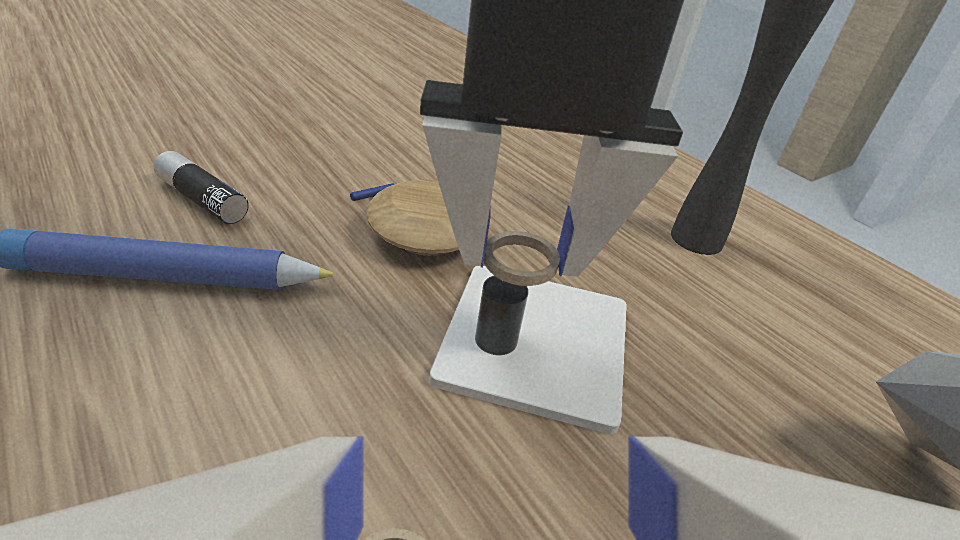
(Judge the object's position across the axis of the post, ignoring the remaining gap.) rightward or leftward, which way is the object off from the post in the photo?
rightward
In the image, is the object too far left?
No
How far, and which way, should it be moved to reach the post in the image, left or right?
4 mm left
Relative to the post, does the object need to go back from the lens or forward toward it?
Forward toward the lens, 2 mm.
